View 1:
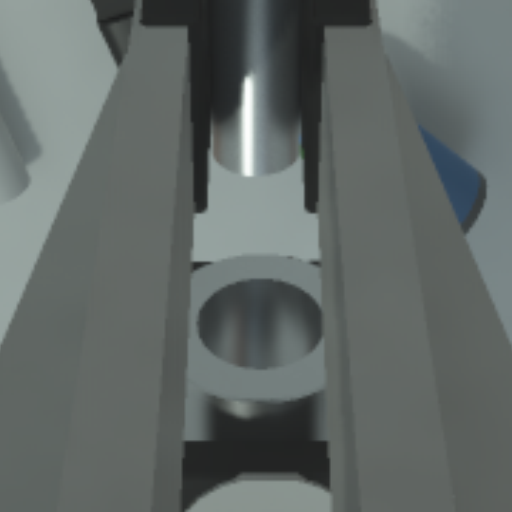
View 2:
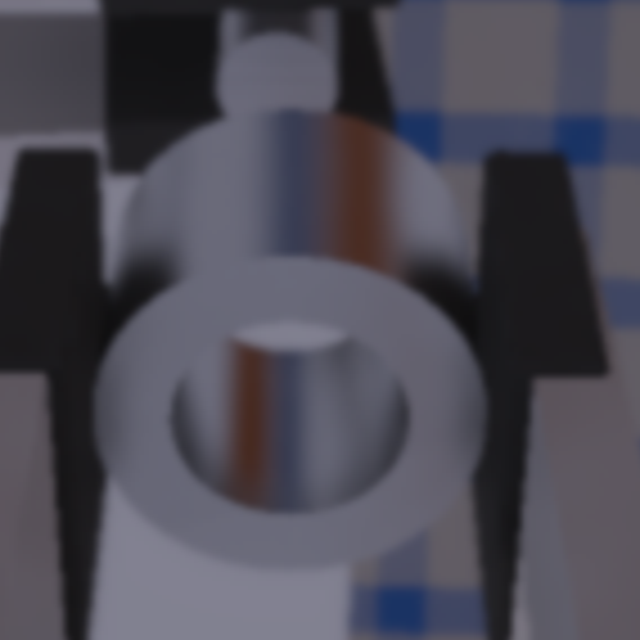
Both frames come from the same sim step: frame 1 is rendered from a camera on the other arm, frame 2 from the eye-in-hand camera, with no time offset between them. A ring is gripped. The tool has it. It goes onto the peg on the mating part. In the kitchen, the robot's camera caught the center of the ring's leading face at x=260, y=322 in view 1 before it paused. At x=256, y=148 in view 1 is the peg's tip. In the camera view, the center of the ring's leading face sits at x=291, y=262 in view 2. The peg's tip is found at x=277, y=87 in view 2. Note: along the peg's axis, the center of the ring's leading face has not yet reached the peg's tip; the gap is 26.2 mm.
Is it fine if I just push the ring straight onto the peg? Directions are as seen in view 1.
Yes. It's lined up and straight, so push it straight on.
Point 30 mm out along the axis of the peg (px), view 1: x=256, y=353
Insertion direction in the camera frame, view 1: [0.00, -0.85, -0.53]
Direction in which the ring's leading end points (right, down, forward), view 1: [0.00, -0.85, -0.53]
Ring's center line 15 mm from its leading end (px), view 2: x=290, y=390
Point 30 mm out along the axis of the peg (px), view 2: x=271, y=299
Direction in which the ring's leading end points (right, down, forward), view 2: [0.01, -0.56, 0.83]
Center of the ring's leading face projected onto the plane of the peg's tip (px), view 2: x=293, y=81
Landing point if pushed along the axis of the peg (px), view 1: x=261, y=141
